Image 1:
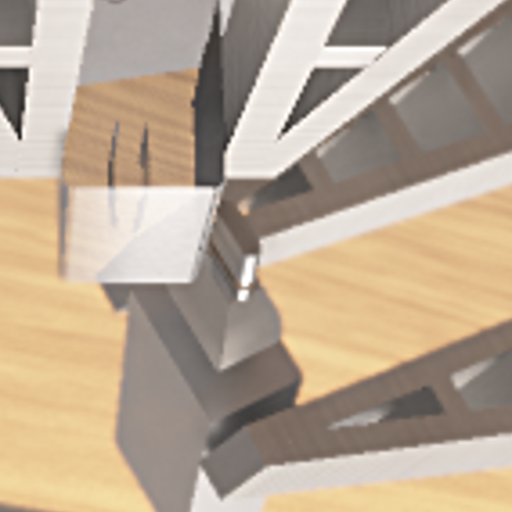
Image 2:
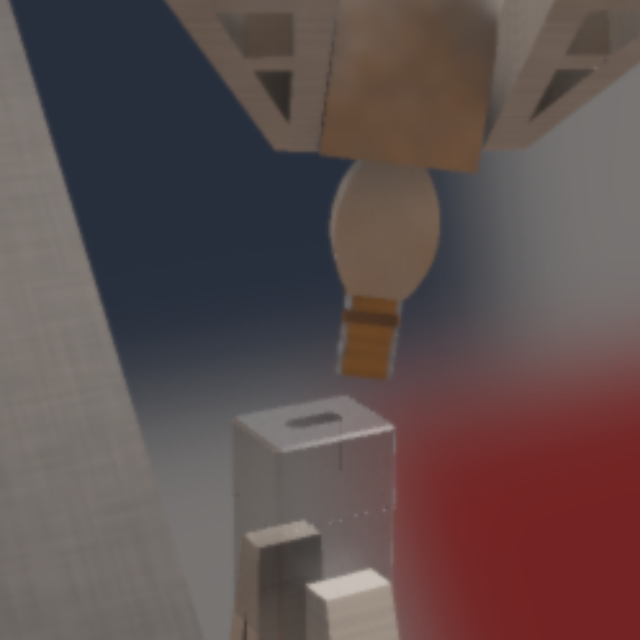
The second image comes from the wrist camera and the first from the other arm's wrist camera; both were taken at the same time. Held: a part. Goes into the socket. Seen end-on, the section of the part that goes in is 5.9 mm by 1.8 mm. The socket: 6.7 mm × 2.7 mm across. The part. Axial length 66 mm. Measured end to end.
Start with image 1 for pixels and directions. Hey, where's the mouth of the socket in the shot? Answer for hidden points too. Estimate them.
(125, 193)

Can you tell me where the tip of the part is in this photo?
(239, 227)

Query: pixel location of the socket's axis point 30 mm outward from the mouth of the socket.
(109, 295)

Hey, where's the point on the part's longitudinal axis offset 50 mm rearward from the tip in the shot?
(195, 431)

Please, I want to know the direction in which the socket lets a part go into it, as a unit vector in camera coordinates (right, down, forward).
[-0.04, -0.23, -0.97]

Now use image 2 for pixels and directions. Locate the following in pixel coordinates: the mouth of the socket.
(313, 420)

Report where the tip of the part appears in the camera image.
(363, 375)

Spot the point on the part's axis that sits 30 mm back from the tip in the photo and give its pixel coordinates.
(404, 82)

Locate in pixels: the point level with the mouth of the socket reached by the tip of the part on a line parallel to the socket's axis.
(361, 450)

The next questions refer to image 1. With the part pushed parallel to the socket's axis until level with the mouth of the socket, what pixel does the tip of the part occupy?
(249, 195)

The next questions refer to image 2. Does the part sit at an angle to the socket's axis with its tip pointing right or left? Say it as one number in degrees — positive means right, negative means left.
-7

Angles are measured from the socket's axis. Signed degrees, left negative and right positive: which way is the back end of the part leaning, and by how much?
+7°

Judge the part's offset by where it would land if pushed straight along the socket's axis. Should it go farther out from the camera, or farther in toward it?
Farther out from the camera, 8 mm.

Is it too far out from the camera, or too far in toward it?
Too far in toward the camera, 8 mm.

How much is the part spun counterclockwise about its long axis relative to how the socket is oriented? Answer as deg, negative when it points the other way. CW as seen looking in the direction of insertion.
-27

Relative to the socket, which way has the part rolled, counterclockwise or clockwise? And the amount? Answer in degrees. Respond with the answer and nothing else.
clockwise, 27°

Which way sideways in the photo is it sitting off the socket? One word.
right

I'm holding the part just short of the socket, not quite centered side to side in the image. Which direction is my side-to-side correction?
Leftward.

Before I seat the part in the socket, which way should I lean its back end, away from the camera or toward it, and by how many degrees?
Toward the camera, by 4 degrees.

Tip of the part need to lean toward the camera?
No

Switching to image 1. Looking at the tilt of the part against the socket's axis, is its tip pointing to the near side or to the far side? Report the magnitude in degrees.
far side, 8°

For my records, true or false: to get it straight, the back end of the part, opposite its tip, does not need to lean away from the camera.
False
